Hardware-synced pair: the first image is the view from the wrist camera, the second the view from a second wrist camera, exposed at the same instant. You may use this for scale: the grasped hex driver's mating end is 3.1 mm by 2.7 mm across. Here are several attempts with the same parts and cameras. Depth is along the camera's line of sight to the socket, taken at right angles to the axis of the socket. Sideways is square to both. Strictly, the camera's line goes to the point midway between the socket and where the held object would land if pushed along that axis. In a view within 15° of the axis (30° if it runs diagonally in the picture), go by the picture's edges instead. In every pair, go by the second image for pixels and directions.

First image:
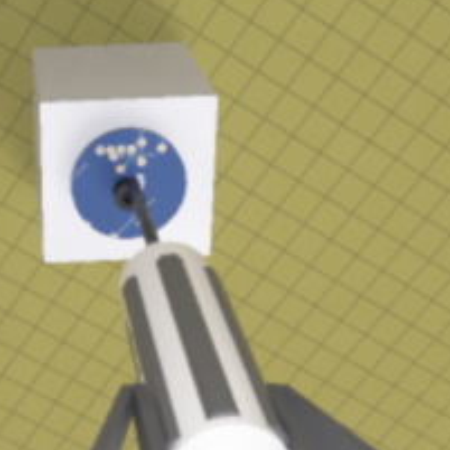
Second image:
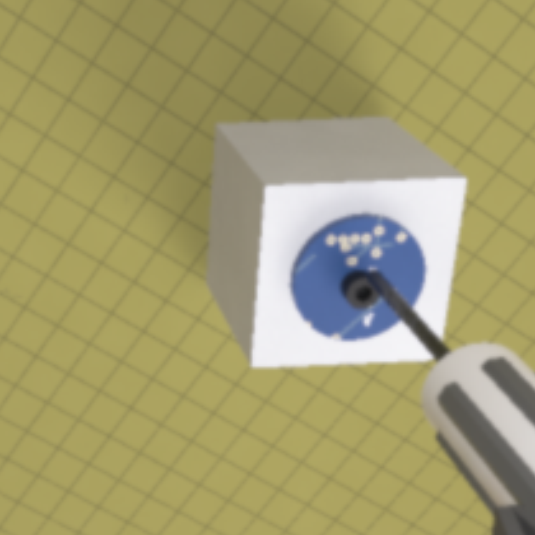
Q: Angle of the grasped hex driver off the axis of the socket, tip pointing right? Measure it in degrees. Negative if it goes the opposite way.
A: 0
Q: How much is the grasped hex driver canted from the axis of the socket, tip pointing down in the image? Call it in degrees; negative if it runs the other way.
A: 0
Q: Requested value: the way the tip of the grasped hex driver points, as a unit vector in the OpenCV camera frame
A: [-0.03, -0.45, 0.89]

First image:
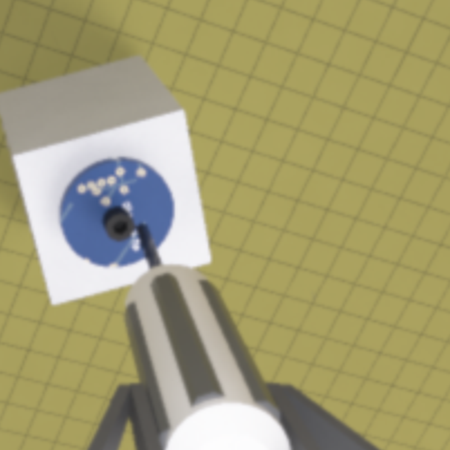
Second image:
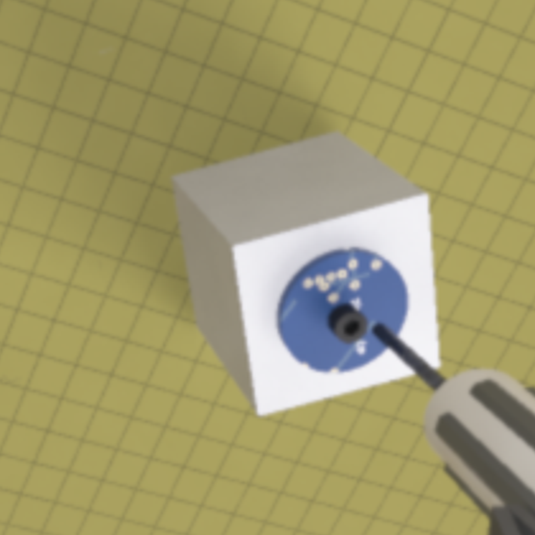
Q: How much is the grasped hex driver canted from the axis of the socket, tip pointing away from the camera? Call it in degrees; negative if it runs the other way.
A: 10
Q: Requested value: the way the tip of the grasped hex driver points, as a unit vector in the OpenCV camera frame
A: [0.00, -0.33, 0.94]

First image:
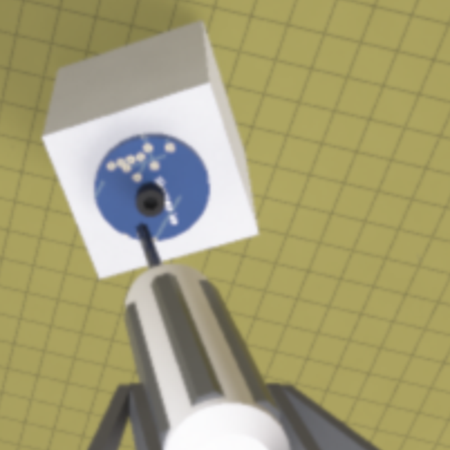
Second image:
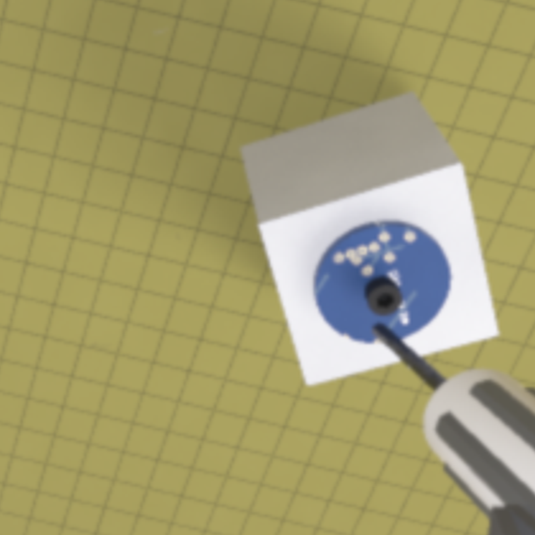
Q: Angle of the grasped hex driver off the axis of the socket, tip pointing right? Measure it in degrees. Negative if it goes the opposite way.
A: -11
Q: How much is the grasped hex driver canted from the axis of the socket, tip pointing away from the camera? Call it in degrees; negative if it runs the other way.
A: 7
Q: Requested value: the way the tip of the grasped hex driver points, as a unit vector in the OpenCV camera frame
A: [0.00, -0.33, 0.94]
